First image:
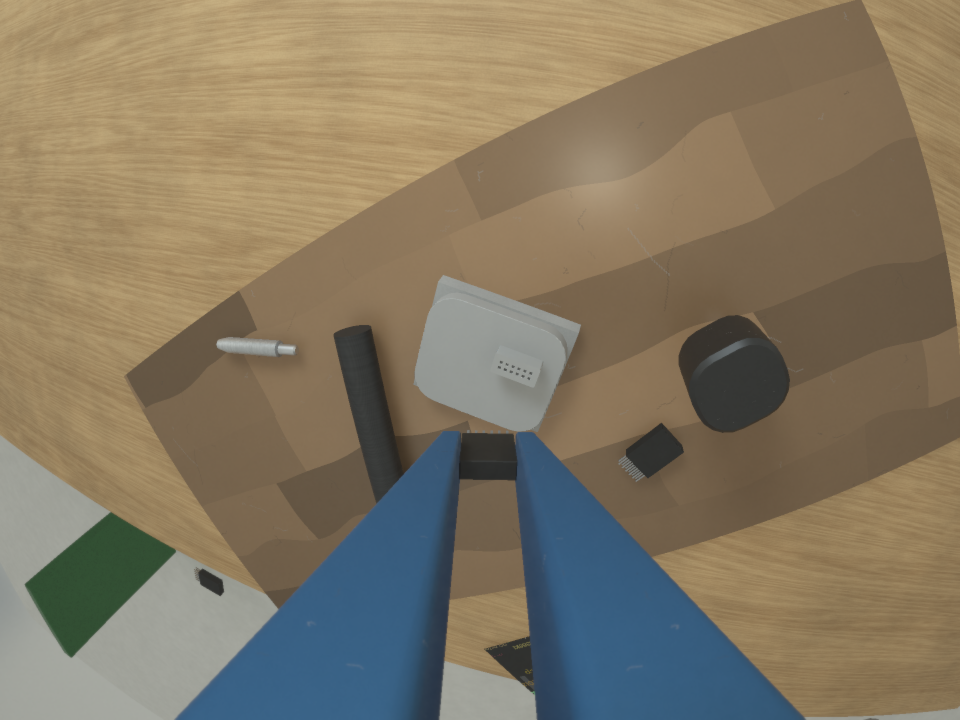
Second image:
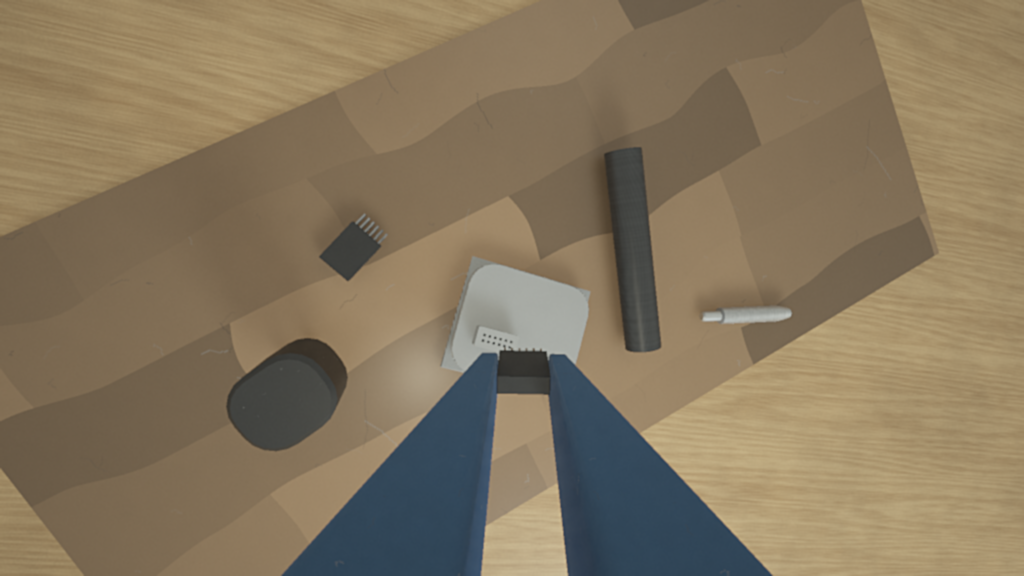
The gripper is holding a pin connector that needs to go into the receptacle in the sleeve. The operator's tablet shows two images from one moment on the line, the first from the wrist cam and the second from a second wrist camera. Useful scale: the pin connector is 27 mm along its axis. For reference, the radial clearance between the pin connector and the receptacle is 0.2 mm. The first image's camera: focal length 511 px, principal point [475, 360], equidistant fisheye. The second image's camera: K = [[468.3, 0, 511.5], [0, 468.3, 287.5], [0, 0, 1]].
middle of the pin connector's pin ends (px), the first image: [487, 435]
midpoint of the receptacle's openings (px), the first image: [515, 370]
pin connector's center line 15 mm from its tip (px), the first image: [487, 453]
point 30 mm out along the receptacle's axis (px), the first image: [498, 409]
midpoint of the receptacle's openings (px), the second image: [497, 341]
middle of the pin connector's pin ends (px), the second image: [522, 352]
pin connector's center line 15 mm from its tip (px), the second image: [523, 369]
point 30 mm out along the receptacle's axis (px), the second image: [512, 349]
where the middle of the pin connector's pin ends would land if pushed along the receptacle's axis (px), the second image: [497, 339]
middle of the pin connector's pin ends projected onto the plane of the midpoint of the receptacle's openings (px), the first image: [514, 372]
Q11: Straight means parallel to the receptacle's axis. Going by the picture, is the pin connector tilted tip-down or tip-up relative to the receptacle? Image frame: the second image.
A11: tip-up
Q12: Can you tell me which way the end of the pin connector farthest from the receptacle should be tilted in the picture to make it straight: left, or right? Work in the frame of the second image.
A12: Right
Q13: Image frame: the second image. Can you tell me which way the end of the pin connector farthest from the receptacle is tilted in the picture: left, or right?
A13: Left
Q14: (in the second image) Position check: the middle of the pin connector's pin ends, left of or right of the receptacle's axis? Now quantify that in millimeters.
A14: 0 mm
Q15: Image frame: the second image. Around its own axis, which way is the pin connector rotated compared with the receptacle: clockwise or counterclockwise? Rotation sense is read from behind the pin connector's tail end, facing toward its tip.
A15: counterclockwise
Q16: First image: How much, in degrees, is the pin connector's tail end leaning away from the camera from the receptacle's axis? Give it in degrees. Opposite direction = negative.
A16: -18
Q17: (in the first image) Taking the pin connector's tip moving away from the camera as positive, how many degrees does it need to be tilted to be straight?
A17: -18°
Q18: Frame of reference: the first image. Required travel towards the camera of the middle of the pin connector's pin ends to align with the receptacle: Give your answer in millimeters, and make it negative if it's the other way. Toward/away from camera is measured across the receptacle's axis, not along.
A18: 1
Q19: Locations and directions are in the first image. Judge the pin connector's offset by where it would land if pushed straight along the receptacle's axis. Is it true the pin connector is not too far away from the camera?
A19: No
